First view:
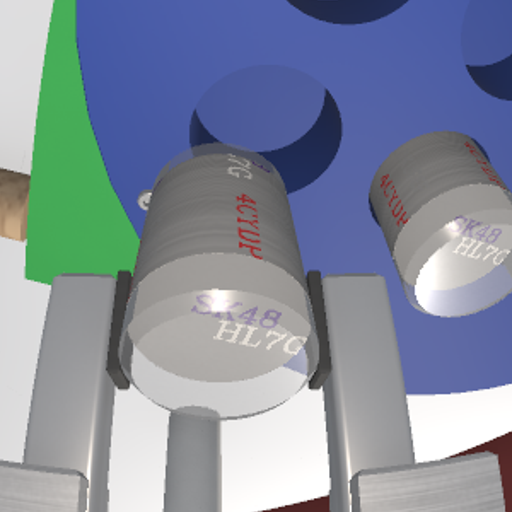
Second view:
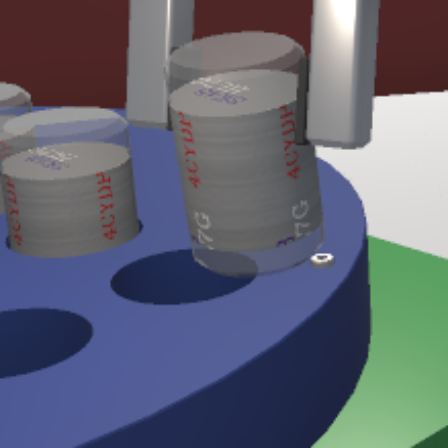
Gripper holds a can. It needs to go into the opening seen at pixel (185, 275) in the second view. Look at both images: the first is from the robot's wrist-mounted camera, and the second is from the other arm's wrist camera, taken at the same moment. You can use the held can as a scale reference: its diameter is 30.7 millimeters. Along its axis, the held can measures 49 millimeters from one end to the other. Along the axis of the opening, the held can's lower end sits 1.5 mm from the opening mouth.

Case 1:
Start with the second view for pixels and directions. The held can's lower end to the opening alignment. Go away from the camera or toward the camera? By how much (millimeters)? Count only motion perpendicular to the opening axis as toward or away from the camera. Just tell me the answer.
Toward, 7 mm
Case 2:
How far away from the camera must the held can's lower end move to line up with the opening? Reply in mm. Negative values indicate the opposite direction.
-7
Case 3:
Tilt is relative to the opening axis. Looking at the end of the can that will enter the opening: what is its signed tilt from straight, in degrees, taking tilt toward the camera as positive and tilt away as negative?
-4.7°
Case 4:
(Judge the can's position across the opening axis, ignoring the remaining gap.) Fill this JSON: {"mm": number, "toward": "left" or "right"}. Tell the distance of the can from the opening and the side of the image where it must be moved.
{"mm": 17, "toward": "left"}
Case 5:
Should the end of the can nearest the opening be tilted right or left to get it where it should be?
left
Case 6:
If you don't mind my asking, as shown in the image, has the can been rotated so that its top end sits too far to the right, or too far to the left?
Its top end sits 3.3° too far to the left.
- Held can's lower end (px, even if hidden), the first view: (218, 200)
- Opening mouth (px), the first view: (266, 136)
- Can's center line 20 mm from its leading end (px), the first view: (219, 254)
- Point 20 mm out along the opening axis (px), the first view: (275, 192)
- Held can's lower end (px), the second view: (260, 250)
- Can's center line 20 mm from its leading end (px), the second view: (249, 171)
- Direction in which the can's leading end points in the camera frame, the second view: [0.06, 0.92, 0.39]
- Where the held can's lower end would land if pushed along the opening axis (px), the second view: (260, 256)
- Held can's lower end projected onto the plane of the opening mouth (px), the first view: (218, 196)
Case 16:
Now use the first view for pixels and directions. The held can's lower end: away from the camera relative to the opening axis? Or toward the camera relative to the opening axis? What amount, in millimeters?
Away, 15 mm
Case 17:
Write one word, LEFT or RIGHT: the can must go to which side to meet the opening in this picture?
RIGHT
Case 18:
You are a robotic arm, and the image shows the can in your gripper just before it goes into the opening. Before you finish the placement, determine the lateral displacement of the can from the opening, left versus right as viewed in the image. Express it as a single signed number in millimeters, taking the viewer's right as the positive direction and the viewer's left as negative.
-11 mm
